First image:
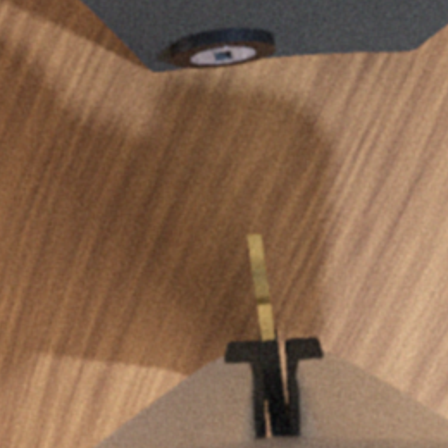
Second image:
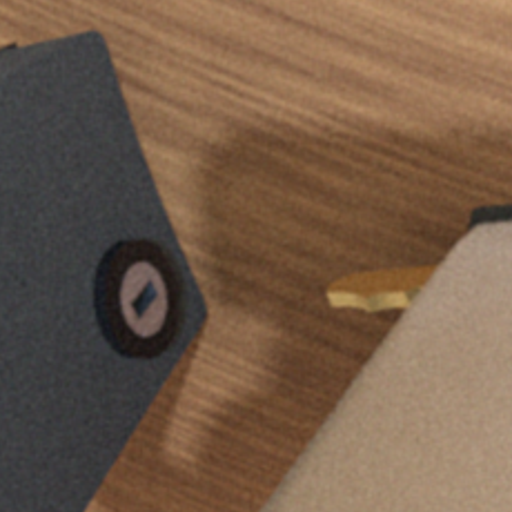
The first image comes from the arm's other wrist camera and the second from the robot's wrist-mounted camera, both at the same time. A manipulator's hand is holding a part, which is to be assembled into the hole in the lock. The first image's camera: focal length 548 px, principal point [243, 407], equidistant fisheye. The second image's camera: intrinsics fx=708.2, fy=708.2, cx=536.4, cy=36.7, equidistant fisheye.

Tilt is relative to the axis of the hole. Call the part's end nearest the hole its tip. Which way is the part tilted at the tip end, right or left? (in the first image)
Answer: Left
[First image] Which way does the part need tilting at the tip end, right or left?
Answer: Right
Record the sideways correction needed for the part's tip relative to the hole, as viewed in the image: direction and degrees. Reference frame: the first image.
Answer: Right, 2°
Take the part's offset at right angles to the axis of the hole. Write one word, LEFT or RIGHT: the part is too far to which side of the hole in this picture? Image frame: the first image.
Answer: RIGHT
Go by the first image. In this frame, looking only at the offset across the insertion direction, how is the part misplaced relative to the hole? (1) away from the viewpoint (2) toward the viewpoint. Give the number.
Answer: 2
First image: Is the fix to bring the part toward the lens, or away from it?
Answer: Away from the lens, 1.9 mm.
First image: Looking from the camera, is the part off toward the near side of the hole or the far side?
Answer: Near side
